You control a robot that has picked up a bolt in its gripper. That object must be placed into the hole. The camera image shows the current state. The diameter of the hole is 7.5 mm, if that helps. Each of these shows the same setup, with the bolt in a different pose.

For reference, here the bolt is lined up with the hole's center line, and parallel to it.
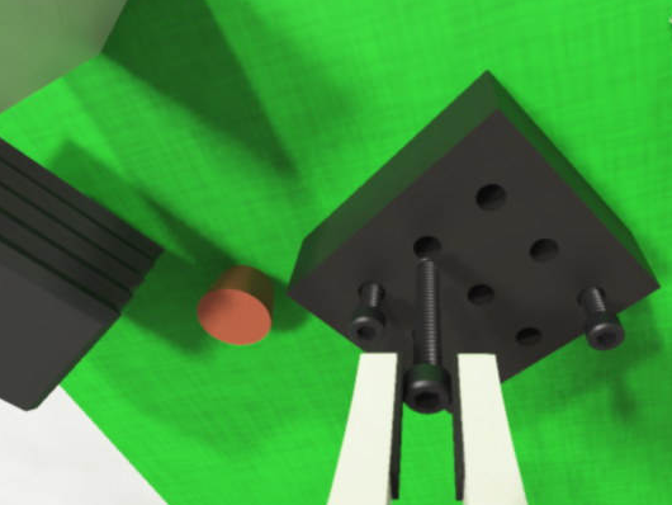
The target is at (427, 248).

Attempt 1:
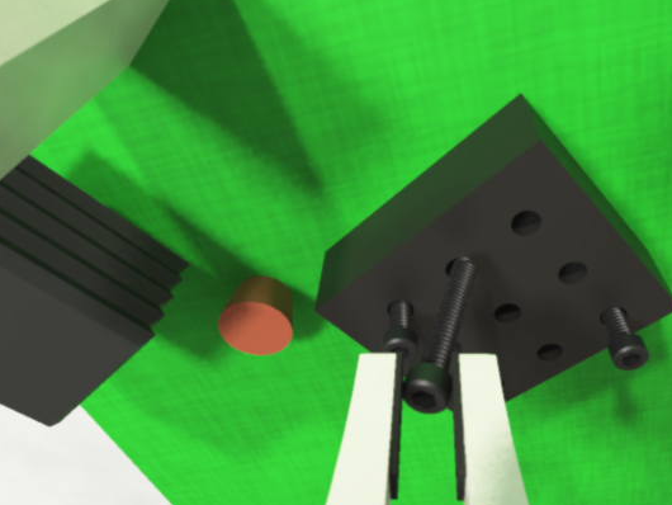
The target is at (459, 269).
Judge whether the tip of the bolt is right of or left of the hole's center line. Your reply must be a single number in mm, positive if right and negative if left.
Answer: 1.6
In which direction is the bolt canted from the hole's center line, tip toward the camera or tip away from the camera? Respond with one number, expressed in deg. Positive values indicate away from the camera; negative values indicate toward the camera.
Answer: 3
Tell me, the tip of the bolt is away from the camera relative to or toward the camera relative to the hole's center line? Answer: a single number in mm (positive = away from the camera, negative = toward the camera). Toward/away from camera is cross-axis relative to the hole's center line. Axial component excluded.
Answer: -6.9
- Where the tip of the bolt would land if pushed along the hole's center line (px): (462, 247)

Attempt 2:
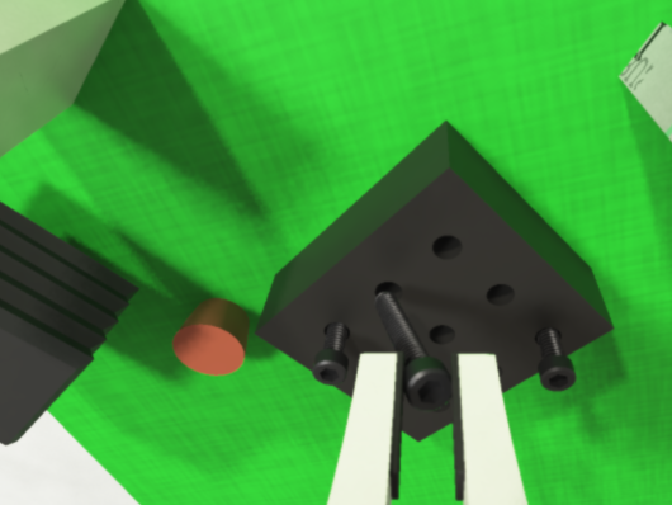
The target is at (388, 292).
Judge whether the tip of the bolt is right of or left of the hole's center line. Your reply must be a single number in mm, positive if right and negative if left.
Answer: -0.6
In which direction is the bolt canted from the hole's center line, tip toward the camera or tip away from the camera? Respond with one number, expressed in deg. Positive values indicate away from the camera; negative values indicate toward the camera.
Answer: 17
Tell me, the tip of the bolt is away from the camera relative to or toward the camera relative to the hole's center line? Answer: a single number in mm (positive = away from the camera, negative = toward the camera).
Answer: -4.0
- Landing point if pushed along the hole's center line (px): (387, 280)

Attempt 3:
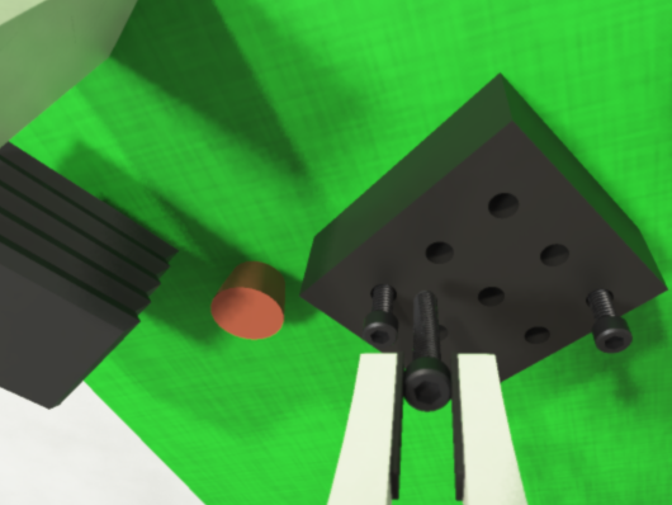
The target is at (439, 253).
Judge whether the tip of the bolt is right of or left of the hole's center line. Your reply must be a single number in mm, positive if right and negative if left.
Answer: -3.7
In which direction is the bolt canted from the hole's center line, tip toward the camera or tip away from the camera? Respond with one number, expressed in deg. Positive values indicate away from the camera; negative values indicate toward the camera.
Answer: 19
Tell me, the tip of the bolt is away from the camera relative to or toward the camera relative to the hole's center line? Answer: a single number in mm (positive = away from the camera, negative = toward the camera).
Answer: 6.3
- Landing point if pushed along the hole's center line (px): (425, 271)

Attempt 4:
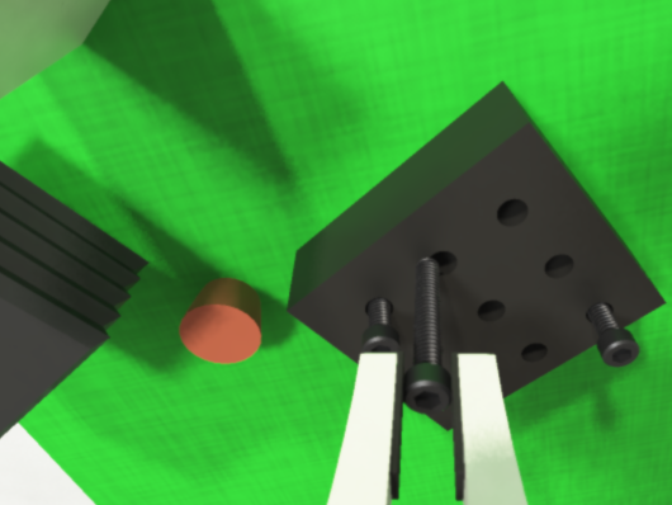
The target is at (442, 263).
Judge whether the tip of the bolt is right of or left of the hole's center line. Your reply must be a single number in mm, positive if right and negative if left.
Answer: -3.8
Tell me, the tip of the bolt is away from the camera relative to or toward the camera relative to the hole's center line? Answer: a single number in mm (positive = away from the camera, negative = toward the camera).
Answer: -0.7
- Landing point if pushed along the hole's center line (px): (427, 263)

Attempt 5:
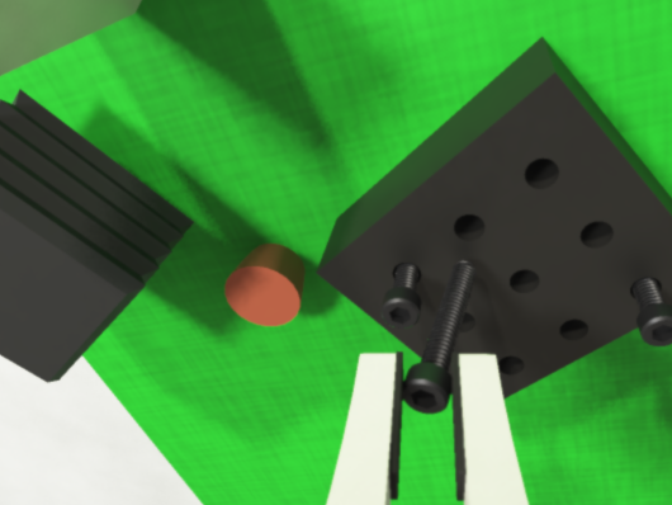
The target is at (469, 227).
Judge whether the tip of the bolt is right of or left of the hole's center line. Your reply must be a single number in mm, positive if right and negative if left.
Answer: -0.8
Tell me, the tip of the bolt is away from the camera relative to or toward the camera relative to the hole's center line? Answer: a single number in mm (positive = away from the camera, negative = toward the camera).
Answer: 9.6
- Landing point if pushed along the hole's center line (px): (465, 260)

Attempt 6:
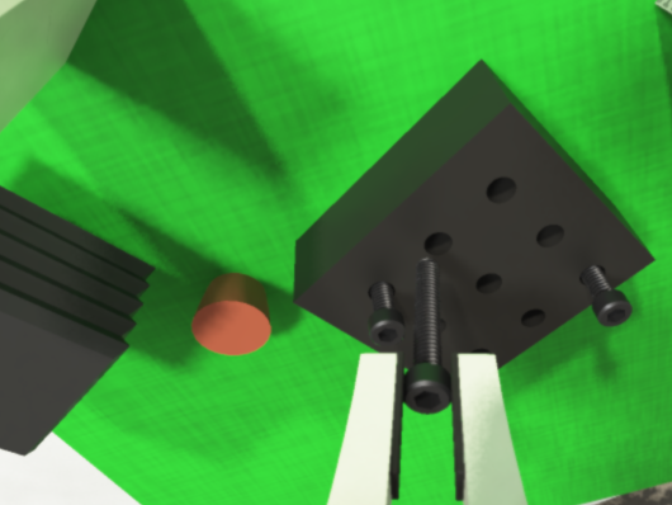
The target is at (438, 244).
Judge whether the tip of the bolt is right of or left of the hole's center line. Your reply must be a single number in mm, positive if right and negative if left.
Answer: -4.1
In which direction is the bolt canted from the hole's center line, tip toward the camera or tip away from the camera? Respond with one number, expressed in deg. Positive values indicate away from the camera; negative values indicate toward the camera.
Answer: 6
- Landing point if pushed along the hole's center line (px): (422, 246)

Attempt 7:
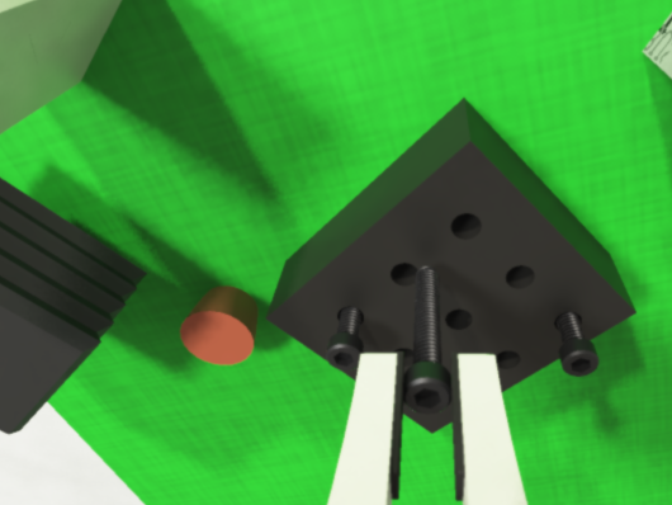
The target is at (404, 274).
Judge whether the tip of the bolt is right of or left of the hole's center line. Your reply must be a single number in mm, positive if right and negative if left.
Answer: 5.8
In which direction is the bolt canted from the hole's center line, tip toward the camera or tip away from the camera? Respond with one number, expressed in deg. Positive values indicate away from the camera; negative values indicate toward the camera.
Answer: 4
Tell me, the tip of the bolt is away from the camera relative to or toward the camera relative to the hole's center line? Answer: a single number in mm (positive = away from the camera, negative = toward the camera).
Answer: -4.0
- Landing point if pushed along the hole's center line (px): (427, 262)
